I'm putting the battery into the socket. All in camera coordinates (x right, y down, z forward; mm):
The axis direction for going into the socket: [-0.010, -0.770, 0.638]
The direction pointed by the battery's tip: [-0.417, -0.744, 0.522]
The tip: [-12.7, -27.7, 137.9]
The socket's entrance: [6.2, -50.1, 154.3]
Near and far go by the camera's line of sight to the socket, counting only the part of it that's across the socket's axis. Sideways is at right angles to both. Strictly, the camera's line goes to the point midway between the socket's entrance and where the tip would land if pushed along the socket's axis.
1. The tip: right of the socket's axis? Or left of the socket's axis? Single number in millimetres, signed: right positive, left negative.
-19
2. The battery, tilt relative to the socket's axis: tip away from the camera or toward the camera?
toward
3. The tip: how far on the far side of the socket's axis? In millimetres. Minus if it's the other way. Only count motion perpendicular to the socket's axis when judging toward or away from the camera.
2
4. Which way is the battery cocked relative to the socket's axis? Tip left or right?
left
